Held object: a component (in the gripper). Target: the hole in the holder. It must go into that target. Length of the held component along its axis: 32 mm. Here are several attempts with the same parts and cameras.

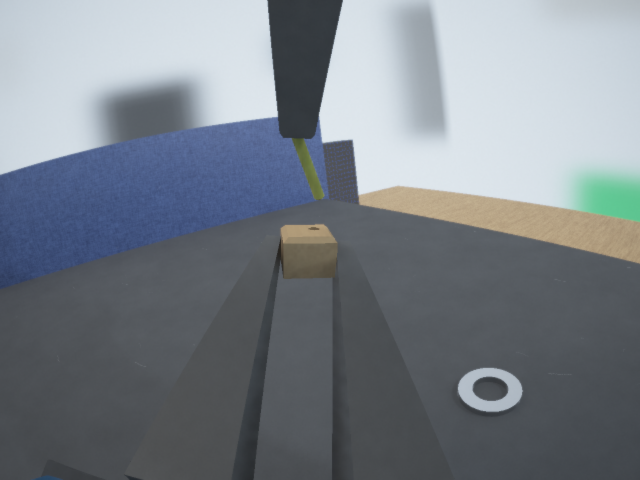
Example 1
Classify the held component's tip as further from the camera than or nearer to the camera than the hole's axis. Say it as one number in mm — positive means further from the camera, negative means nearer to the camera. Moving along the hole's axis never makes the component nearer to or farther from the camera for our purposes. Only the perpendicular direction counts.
0.7
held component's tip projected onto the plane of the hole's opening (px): (318, 228)
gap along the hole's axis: 12.5 mm

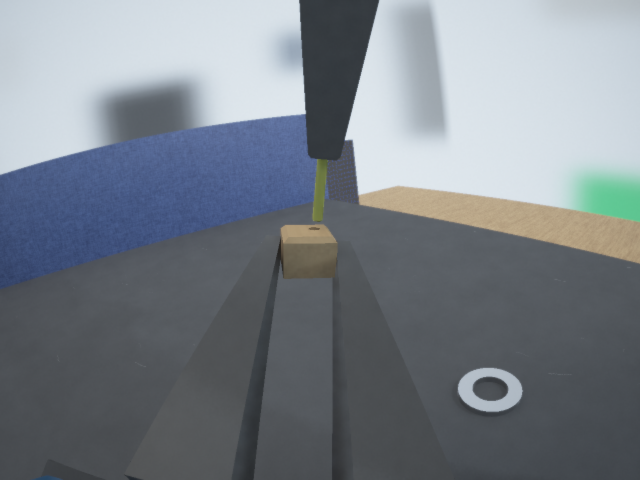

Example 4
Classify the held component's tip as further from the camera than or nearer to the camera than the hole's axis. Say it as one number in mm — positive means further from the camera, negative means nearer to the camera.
4.0
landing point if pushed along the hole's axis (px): (317, 226)
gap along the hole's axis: 2.3 mm

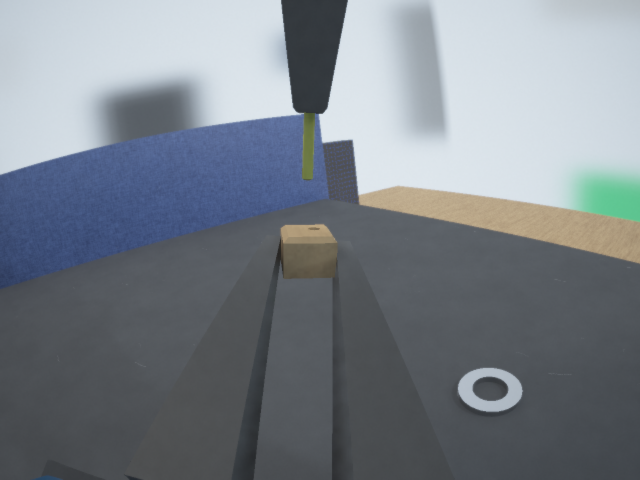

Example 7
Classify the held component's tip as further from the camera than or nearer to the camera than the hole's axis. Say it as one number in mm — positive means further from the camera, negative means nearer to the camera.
-0.9
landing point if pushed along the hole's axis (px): (306, 229)
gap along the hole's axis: 20.0 mm

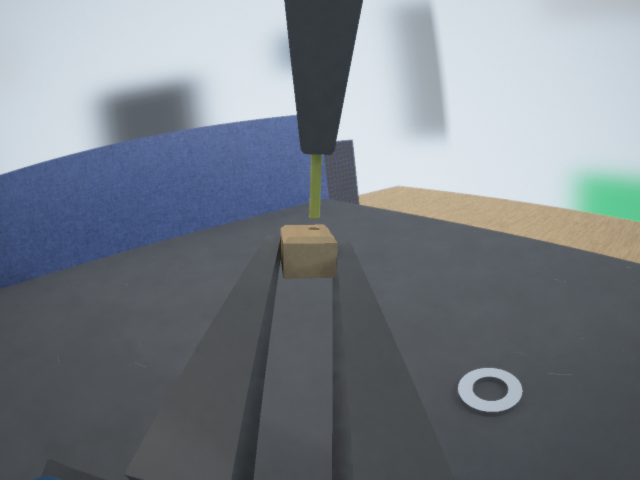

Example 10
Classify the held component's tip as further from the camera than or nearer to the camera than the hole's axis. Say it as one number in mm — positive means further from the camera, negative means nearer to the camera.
0.0
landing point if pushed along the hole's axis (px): (314, 228)
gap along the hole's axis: 4.3 mm

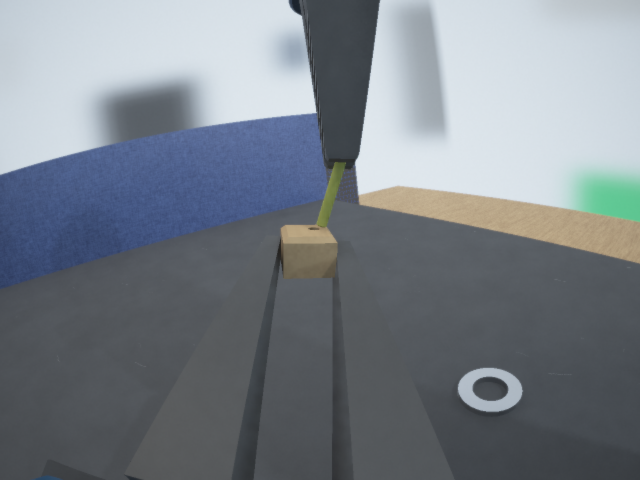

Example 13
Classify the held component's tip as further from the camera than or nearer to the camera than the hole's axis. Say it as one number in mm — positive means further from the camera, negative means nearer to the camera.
0.0
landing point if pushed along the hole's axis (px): (321, 228)
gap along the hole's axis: 1.1 mm

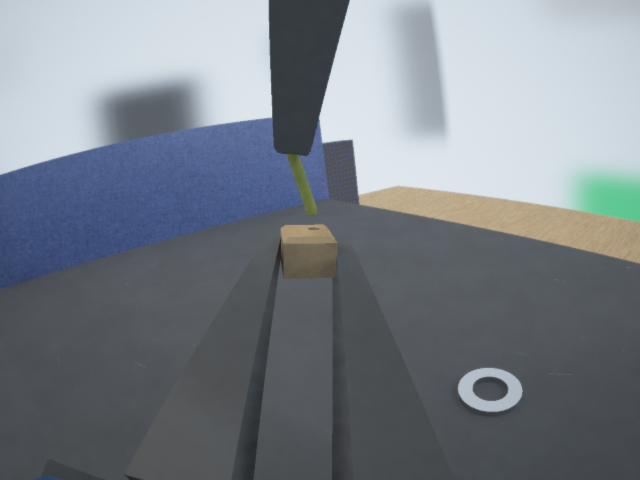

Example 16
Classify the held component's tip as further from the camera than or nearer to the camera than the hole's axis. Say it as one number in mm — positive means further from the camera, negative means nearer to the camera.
-1.4
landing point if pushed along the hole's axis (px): (312, 229)
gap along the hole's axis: 6.7 mm

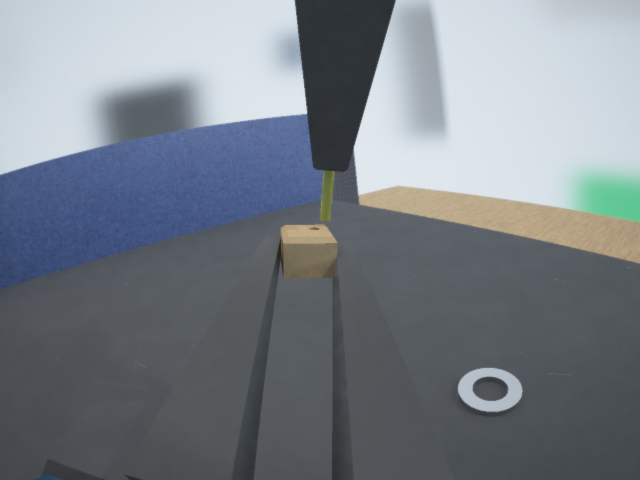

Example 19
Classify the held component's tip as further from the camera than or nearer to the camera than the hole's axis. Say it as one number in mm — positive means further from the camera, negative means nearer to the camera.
5.0
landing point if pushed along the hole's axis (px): (324, 225)
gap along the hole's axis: 2.6 mm
